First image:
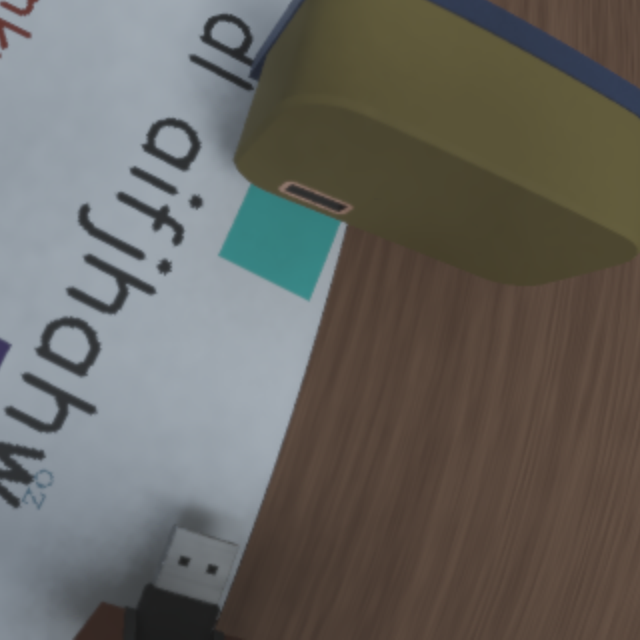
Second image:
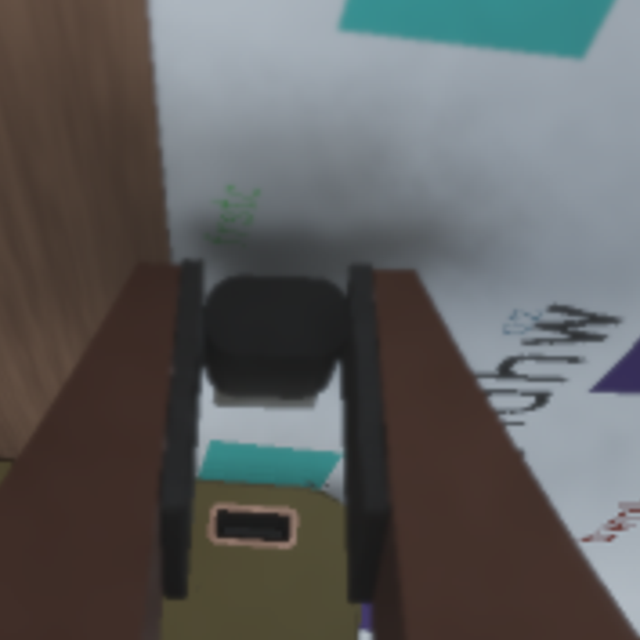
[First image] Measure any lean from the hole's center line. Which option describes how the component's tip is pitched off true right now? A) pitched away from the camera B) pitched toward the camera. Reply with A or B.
A

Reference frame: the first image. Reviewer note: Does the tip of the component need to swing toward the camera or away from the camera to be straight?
The tip needs to swing 6° toward the camera.

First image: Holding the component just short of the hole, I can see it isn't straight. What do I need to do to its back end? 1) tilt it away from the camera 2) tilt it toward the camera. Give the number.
1
